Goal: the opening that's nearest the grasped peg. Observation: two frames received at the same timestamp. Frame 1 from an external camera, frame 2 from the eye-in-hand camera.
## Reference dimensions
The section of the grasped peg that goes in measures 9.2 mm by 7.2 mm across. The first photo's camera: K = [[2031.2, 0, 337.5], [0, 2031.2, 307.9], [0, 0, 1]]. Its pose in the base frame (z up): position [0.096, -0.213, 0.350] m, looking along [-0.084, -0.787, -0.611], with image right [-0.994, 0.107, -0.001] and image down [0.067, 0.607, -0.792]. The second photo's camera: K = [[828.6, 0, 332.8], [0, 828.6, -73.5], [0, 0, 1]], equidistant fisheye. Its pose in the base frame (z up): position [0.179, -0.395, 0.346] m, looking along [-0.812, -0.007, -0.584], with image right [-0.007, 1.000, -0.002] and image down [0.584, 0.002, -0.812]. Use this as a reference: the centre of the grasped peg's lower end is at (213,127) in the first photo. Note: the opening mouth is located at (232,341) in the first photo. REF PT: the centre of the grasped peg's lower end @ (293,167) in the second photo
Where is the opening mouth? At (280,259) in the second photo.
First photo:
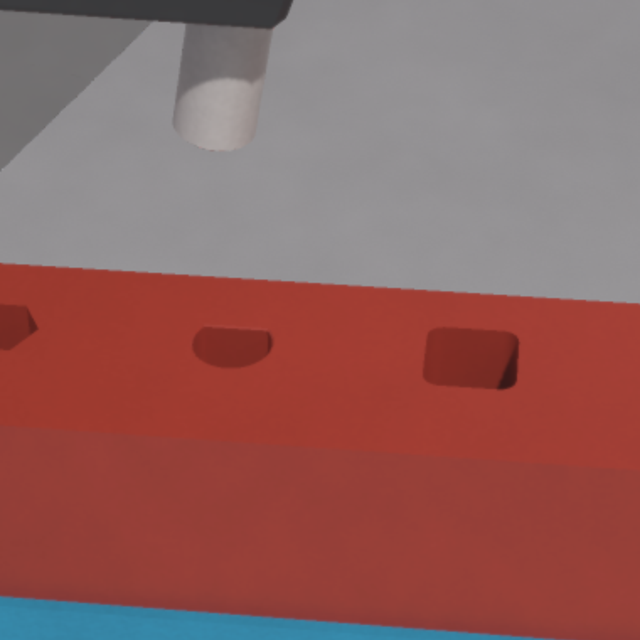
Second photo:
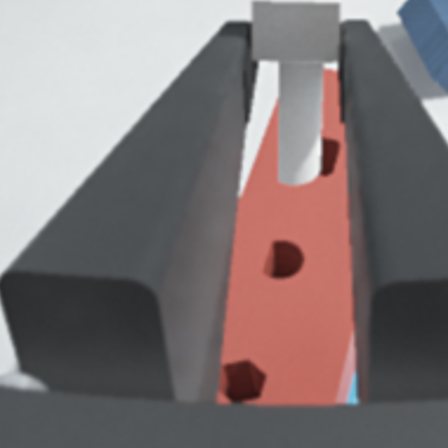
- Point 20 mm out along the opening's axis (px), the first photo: (226,206)
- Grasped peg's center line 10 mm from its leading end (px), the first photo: (225,51)
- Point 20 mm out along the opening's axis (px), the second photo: (275,205)
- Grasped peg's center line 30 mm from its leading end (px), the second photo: (296,26)
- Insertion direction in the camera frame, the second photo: [0.00, 0.81, 0.58]
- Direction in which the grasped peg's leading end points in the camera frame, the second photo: [-0.04, 0.89, 0.45]
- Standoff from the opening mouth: 33.4 mm
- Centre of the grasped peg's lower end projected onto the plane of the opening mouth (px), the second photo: (299,264)
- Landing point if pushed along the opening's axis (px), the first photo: (224,363)

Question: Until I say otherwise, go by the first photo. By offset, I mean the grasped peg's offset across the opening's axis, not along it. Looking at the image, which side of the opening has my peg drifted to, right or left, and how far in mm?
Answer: Left, 1.0 mm

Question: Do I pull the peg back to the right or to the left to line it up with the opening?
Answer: right

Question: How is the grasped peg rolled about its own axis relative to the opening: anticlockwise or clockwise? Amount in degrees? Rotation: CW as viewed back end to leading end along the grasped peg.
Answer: Anticlockwise, 14 degrees

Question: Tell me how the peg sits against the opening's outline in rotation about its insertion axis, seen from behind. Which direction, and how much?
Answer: Counterclockwise, 14 degrees

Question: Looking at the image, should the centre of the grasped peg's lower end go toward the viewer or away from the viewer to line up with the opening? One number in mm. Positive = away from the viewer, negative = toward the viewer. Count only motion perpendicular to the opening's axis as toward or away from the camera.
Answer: 4.0

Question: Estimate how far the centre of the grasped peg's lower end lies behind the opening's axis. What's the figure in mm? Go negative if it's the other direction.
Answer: -4.0

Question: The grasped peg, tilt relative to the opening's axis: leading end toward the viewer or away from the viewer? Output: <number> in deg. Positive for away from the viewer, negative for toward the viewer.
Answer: 2

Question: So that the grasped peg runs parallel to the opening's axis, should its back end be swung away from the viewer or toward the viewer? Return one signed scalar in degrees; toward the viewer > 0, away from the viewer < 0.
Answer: -2

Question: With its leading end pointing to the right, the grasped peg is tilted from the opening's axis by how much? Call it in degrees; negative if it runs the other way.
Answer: -9

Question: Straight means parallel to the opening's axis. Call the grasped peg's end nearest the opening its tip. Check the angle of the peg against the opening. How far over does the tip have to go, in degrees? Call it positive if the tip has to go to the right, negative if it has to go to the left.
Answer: +9°
